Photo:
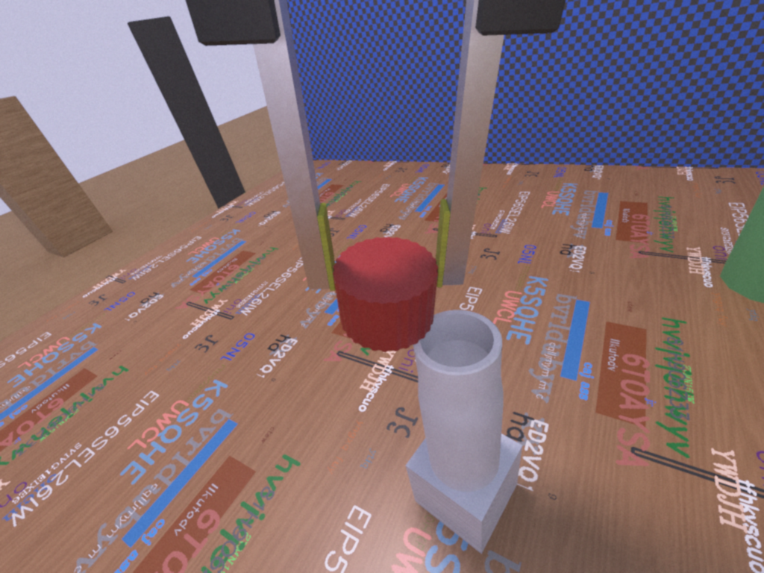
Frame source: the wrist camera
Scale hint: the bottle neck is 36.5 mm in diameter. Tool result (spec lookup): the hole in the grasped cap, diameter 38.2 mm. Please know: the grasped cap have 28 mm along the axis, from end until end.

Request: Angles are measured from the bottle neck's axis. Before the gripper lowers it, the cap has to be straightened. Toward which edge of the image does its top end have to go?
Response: Left

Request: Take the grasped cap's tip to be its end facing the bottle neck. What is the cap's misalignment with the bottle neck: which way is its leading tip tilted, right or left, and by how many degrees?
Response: Left, 8 degrees

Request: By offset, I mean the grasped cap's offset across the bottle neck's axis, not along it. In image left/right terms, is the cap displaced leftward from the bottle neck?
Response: Yes

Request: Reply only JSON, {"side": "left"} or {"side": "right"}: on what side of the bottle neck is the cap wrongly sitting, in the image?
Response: {"side": "left"}

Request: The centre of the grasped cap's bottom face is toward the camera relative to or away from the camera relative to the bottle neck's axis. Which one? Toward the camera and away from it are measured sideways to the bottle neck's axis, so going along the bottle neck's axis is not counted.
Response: away

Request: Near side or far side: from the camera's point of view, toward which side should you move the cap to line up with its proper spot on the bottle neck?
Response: Near side

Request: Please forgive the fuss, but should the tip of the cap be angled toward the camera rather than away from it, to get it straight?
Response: Yes

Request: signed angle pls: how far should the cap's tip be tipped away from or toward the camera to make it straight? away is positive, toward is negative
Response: -4°

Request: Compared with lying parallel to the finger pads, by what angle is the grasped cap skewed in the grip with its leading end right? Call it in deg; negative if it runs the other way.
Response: 0

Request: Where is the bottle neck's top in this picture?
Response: [456, 338]

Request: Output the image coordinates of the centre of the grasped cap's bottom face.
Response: [386, 314]

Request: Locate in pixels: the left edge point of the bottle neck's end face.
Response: [414, 343]

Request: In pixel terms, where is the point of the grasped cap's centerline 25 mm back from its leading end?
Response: [385, 271]

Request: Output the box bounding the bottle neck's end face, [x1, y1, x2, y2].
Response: [414, 310, 500, 372]

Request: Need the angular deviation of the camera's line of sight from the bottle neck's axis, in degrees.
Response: 43 degrees

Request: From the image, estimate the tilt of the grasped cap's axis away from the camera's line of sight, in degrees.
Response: 43 degrees

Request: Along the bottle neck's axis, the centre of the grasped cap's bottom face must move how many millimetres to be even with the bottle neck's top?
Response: 4.3 mm

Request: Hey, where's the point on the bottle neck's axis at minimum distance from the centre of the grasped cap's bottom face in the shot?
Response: [455, 331]

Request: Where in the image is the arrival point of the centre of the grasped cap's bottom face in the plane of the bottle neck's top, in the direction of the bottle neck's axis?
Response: [388, 321]
